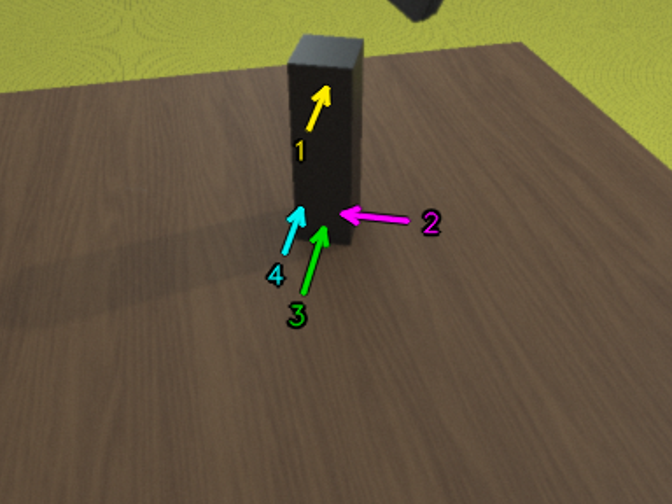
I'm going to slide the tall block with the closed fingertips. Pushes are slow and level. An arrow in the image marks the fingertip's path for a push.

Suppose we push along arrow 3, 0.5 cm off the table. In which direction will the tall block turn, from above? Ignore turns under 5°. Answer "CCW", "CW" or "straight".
straight
